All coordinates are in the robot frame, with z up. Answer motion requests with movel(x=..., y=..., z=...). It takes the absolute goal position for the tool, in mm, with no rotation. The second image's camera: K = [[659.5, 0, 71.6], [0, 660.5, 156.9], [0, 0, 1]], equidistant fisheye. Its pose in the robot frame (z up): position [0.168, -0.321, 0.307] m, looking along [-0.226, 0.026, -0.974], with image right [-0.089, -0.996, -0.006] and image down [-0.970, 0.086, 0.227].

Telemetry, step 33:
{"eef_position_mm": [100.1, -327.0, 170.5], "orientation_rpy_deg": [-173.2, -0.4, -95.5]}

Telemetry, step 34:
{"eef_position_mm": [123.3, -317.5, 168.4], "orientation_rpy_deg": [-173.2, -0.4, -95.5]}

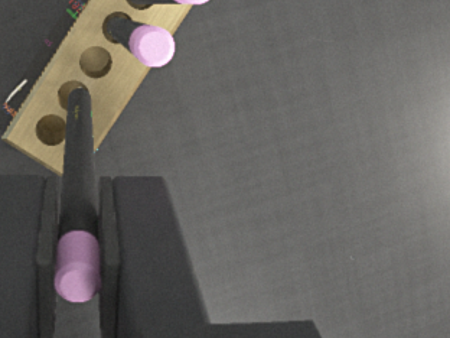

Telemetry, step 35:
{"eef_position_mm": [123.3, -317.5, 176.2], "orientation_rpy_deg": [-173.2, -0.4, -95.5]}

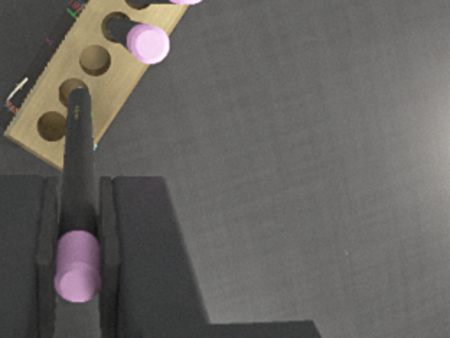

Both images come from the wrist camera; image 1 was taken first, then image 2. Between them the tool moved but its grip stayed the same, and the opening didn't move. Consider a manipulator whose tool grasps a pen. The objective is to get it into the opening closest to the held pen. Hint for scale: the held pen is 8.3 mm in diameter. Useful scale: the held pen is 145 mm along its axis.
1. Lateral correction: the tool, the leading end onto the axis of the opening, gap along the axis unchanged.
movel(x=120.0, y=-314.8, z=176.2)
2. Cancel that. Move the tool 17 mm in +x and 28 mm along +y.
movel(x=140.3, y=-289.5, z=176.2)
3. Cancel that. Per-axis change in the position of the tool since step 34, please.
[0.0, 0.0, 7.8]
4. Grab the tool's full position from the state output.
[123.3, -317.5, 176.2]
